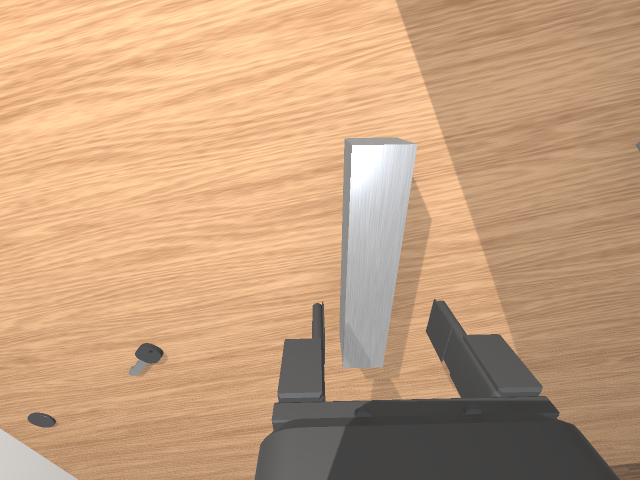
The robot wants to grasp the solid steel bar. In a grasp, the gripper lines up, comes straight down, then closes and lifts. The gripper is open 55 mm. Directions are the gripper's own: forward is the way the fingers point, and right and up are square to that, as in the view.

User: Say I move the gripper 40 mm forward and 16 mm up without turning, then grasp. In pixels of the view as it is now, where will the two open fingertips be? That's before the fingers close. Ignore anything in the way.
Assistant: (321, 251) and (408, 249)

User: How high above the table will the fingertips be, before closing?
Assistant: 9 mm

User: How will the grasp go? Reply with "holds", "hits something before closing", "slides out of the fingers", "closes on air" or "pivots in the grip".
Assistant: holds

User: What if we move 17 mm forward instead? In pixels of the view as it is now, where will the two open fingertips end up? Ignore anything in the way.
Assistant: (322, 295) and (417, 293)

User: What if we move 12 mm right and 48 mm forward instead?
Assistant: (339, 266) and (418, 264)
